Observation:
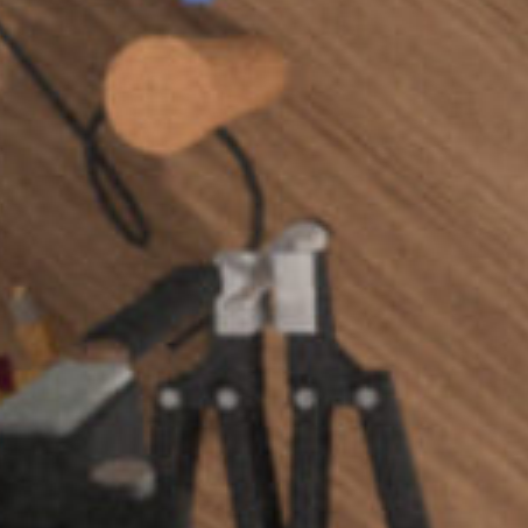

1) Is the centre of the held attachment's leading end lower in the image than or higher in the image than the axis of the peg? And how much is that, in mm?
5.9 mm higher

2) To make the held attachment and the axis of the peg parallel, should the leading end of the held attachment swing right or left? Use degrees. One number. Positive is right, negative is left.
0
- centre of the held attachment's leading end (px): x=202, y=279
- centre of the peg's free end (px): x=234, y=305
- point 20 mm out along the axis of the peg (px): x=210, y=328
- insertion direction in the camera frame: [0.04, -0.12, 0.99]
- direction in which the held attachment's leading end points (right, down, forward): [0.04, -0.12, 0.99]
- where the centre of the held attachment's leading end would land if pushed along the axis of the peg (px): x=203, y=278
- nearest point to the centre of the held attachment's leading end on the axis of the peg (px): x=233, y=306
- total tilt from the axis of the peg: 0°
